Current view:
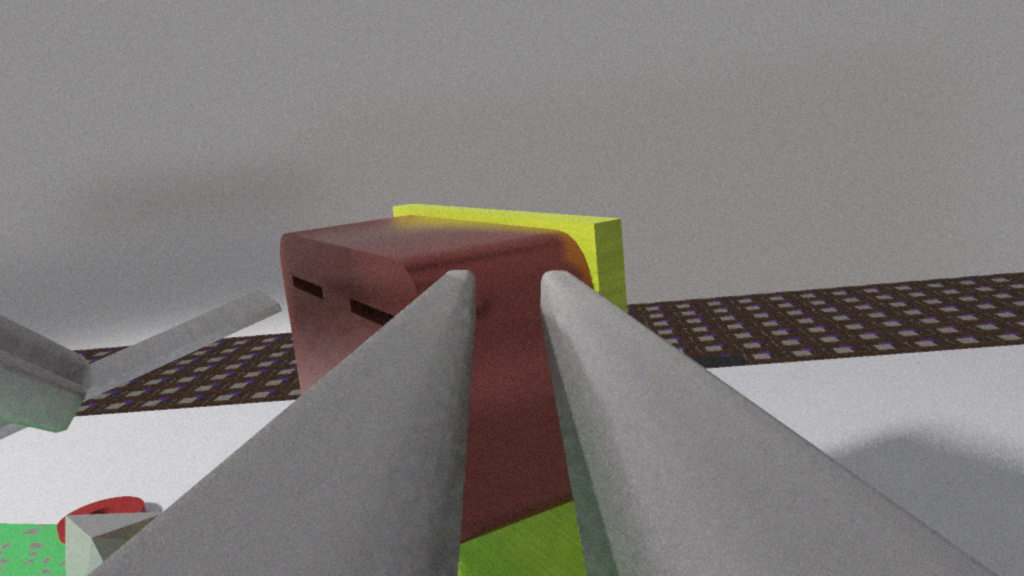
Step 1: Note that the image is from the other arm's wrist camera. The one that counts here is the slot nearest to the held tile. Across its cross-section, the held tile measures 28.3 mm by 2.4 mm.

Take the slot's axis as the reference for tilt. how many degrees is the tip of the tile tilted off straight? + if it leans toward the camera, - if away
+5.3°
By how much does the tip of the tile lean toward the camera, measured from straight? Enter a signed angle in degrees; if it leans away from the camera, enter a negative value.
5.3°
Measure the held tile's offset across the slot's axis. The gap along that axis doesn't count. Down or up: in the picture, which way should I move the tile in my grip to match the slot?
up
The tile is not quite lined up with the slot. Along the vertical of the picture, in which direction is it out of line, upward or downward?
Downward
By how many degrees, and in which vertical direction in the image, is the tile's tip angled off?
13.9° up
